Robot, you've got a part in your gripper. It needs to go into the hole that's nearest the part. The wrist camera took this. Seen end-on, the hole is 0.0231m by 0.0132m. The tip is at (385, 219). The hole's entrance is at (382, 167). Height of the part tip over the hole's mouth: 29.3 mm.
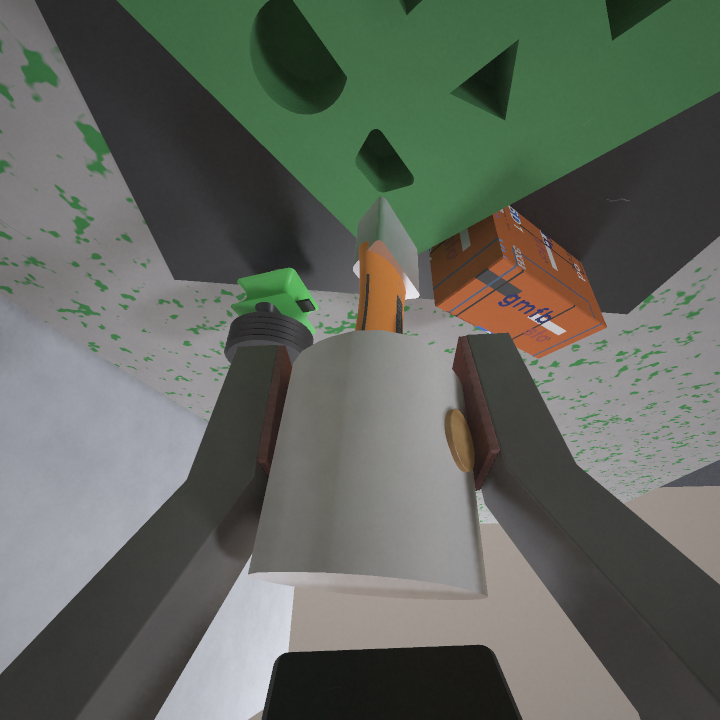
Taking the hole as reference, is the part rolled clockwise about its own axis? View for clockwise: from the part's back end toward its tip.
Yes

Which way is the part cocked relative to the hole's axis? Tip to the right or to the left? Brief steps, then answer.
Tip at (385, 219)
50 mm back along its center line: (380, 357)
If it were straight, that would be at (389, 369)
The difference has a component of 9.2 px to the left
At about 4.64 px/mm, that's 9.2 / 4.64 = 2.0 mm
Its back end leans asin(2.0 / 50) = 2° that way, so its tip points to the right
So: Right

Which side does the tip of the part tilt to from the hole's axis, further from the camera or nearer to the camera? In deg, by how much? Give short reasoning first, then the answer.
Tip at (385, 219)
50 mm back along its center line: (380, 357)
If it were straight, that would be at (389, 369)
The difference has a component of 11.0 px nearer to the camera
At about 2.33 px/mm, that's 11.0 / 2.33 = 4.7 mm
Its back end leans asin(4.7 / 50) = 5° that way, so its tip points further from the camera
So: Further, 5 degrees

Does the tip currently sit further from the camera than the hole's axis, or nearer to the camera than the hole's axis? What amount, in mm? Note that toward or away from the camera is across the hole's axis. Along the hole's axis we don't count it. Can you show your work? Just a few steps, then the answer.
Tip at (385, 219), hole at (382, 167)
Gap along the axis ≈ 29.3 mm
Pushed straight in, it lands at (384, 161)
Its miss has a component of 5.1 px nearer to the camera
Scale that way ≈ 2.9 px/mm
Offset = 5.1 / 2.9 = 1.8 mm
So: Nearer, 1.8 mm

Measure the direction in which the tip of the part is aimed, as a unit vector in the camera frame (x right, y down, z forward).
[0.07, -0.81, 0.59]

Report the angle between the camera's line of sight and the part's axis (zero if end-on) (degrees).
33 degrees
